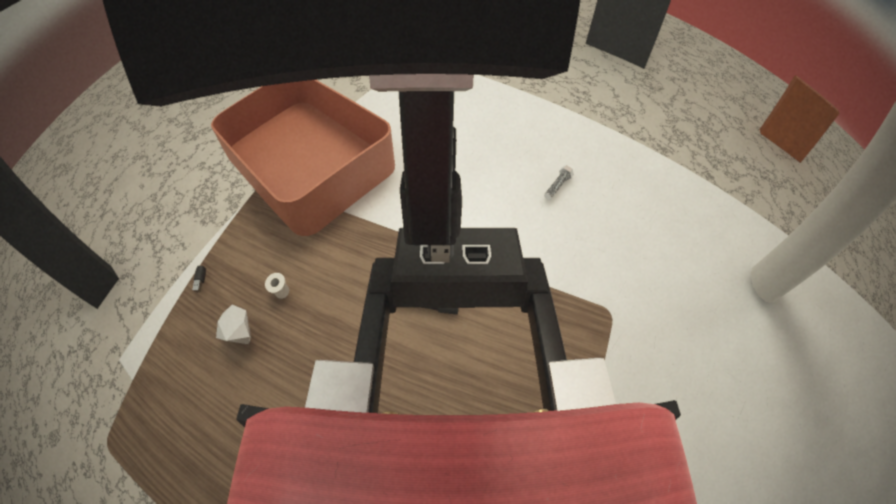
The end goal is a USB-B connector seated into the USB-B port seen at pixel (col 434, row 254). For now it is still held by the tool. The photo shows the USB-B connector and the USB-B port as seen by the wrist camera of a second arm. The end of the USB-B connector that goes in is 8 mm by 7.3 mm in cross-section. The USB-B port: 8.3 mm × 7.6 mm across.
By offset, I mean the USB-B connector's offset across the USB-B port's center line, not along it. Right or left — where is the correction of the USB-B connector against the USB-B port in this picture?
Left
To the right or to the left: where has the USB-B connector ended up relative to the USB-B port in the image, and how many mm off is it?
To the right, 2.2 mm
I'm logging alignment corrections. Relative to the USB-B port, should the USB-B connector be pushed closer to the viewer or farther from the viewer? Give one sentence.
It should be pushed farther from the viewer.
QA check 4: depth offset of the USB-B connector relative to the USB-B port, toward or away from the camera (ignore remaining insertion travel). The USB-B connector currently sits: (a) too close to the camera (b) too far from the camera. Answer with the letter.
a
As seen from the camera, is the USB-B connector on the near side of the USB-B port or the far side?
near
